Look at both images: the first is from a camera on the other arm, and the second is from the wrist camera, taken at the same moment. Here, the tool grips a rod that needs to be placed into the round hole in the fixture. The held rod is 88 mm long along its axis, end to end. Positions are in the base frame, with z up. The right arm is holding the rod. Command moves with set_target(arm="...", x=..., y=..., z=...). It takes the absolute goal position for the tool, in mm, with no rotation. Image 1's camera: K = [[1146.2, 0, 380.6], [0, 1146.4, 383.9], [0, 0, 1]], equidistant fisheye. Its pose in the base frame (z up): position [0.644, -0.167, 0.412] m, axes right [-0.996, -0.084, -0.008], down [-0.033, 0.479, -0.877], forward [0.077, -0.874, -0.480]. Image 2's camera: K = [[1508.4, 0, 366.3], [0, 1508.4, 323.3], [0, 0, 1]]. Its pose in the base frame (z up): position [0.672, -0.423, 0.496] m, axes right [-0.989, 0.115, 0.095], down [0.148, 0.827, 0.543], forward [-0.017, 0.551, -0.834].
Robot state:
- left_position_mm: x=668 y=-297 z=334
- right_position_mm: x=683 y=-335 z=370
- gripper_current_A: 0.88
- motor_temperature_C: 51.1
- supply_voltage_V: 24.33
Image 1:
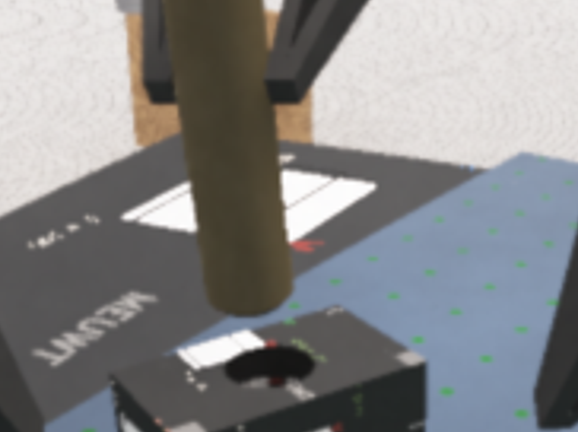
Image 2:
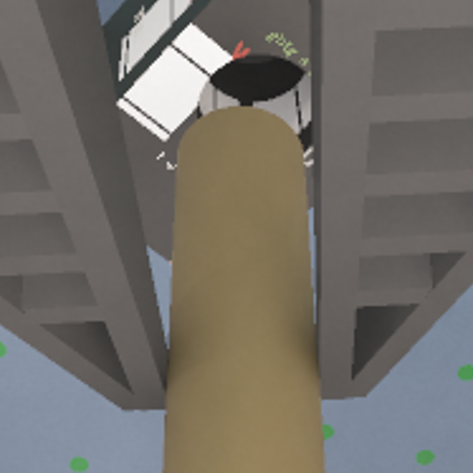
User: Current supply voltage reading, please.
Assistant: 24.33 V

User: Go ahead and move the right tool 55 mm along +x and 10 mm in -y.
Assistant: set_target(arm="right", x=738, y=-345, z=370)

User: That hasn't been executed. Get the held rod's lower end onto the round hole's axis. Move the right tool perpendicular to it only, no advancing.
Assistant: set_target(arm="right", x=680, y=-334, z=370)
